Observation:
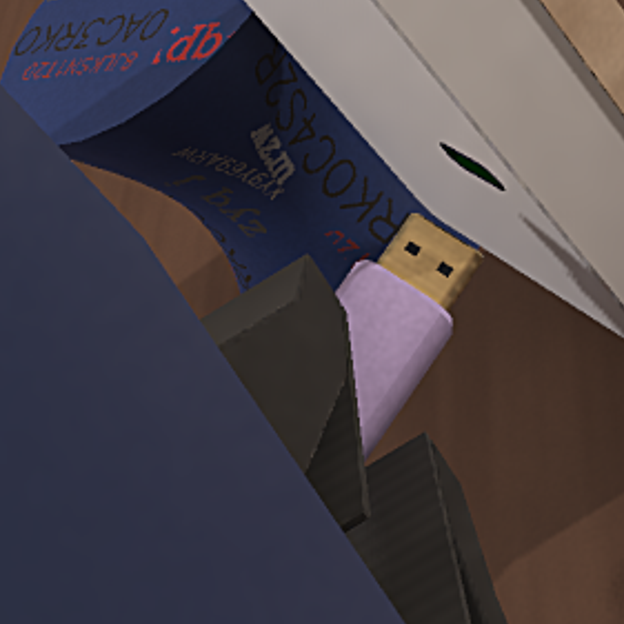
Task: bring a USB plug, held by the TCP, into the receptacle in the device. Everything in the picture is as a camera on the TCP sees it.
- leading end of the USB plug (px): (448, 235)
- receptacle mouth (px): (472, 166)
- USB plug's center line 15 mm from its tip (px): (359, 362)
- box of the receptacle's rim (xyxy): [445, 147, 499, 185]
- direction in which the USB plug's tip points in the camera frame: [0.58, -0.77, 0.27]
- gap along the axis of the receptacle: 7 mm
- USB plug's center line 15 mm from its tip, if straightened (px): (341, 350)
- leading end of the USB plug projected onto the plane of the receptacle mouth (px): (497, 181)
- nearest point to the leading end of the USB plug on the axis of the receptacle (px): (423, 218)
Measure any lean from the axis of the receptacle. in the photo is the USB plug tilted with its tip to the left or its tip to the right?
left
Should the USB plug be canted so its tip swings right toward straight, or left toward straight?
Right
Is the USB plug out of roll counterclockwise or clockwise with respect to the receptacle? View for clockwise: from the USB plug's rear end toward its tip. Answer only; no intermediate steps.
clockwise
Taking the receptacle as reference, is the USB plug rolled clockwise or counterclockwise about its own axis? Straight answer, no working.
clockwise
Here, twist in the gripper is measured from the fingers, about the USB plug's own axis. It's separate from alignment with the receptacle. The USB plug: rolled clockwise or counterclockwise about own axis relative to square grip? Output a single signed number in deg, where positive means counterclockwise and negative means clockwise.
33
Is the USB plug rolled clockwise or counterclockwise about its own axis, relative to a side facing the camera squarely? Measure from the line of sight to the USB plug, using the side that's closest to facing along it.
counterclockwise
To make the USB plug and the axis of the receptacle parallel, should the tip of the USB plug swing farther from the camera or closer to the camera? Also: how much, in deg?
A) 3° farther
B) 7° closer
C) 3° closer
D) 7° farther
B
